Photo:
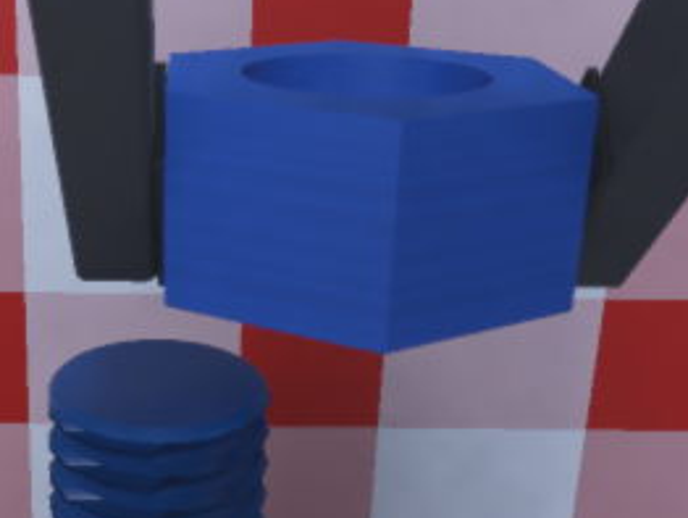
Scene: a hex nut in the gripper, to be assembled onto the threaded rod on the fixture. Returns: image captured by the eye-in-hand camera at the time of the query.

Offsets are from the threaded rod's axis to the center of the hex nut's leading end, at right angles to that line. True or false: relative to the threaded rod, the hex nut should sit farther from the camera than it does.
False
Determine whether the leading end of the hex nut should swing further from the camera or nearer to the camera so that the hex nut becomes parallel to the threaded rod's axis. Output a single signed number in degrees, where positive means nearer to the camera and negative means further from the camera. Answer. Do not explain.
-1
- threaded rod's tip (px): (158, 379)
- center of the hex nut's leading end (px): (353, 271)
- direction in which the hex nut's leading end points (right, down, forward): [-0.01, 0.94, 0.33]
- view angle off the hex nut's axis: 71 degrees
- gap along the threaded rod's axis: 12 mm
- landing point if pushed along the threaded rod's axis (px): (345, 376)
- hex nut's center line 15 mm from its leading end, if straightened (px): (363, 128)
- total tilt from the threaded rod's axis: 1 degree
